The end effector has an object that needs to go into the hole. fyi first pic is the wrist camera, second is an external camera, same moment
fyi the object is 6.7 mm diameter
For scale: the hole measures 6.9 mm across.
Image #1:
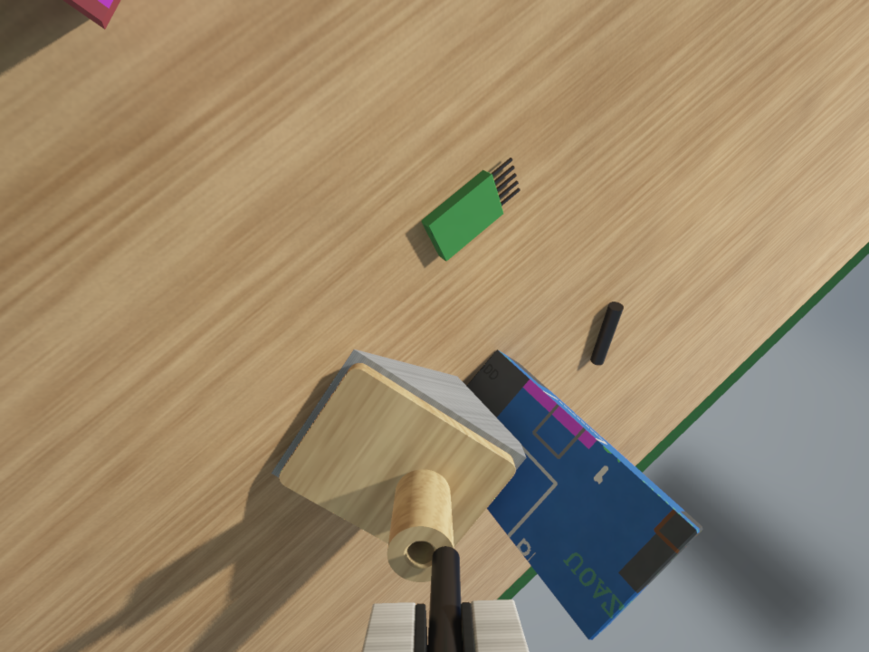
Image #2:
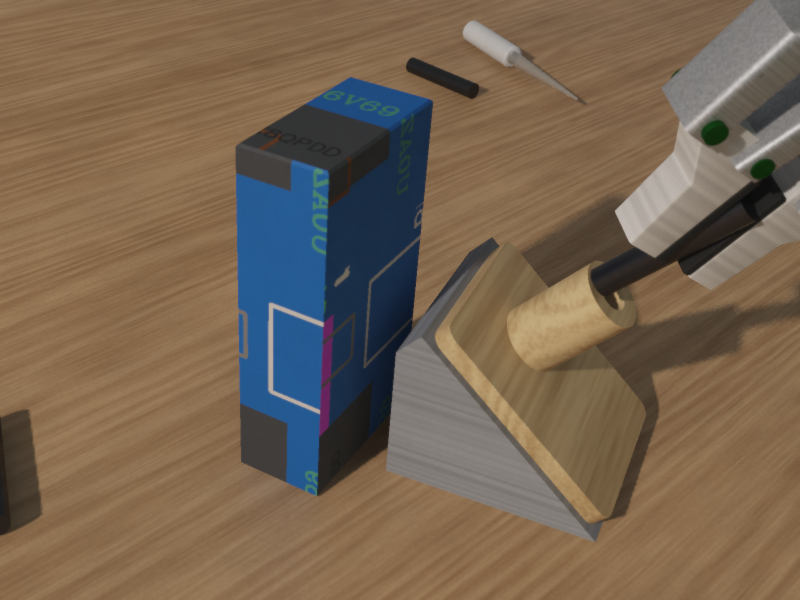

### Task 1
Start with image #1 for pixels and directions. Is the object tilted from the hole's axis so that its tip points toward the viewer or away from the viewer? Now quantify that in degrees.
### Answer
Away, 1.0°
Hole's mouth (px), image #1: (420, 554)
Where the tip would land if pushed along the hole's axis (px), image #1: (445, 553)
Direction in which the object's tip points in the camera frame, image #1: [0.03, -0.24, 0.97]
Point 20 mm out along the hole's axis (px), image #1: (418, 631)
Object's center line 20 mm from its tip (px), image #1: (445, 635)
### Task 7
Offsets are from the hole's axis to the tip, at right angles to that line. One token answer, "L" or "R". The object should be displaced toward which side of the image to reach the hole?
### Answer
L
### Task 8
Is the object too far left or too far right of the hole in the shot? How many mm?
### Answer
Right, 6.1 mm
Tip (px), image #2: (600, 282)
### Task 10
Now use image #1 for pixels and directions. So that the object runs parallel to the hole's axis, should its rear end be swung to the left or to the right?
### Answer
Right
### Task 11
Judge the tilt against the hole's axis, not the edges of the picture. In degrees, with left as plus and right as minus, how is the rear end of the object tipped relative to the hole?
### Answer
+2.2°
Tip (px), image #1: (445, 558)
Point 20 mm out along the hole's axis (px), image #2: (688, 251)
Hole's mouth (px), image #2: (612, 294)
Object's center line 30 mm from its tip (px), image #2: (723, 218)
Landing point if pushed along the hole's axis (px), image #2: (594, 285)
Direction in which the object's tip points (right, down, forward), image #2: [-0.70, 0.41, 0.59]
